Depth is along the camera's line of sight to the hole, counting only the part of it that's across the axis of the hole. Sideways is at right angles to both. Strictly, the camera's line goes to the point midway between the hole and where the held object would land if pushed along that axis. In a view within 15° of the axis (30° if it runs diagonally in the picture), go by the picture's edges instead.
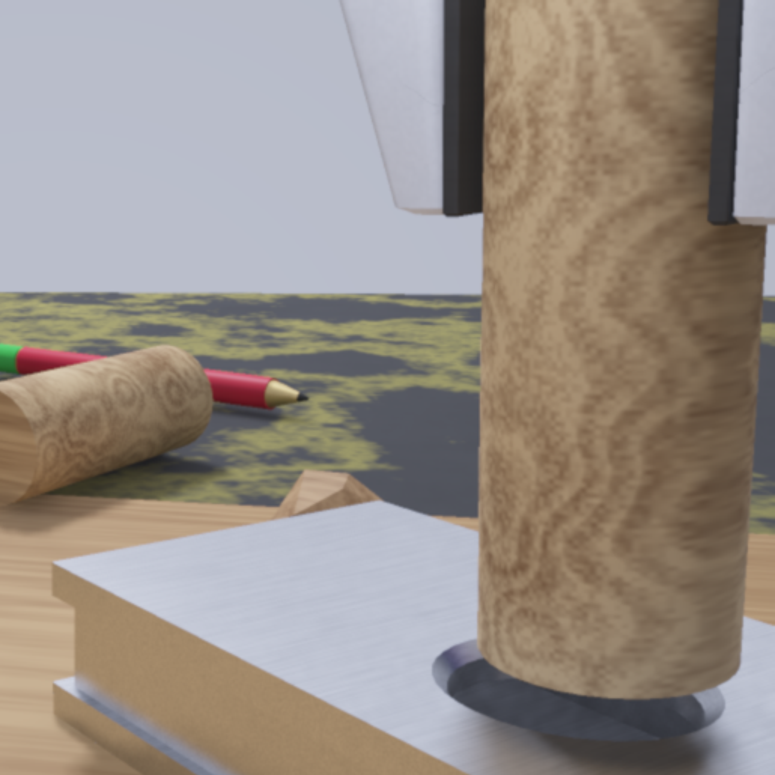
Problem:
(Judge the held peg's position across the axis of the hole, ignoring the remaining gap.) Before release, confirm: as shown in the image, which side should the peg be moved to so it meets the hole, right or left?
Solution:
Left

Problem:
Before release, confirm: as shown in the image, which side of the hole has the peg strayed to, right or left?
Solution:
Right

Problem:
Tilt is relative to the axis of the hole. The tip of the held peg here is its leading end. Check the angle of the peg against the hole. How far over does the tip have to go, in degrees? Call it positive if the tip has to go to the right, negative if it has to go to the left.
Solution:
-3°

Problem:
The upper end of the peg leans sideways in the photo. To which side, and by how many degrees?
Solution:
Left, 3°

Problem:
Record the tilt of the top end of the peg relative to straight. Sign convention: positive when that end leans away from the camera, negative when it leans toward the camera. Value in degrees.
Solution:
-2°

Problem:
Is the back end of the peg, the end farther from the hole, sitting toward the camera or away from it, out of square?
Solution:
Toward the camera

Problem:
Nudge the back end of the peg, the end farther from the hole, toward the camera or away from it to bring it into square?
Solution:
Away from it
